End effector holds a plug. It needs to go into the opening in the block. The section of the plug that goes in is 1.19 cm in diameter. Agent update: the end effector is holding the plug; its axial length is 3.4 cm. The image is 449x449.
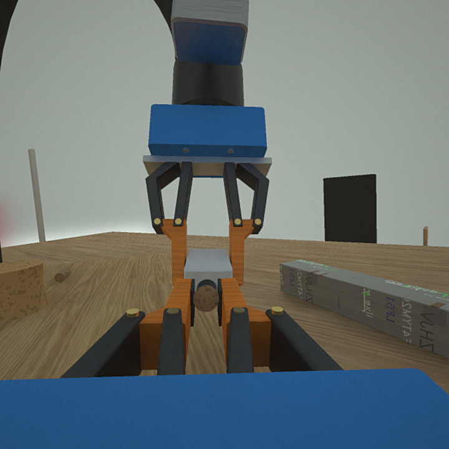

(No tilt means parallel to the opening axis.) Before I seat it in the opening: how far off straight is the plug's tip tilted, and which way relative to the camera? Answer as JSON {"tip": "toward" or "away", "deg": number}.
{"tip": "away", "deg": 16.3}
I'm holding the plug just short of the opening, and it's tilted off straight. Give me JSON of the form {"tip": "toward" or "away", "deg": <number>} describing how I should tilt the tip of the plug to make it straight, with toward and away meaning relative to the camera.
{"tip": "toward", "deg": 16.3}
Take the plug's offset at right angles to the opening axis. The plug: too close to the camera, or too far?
Too far
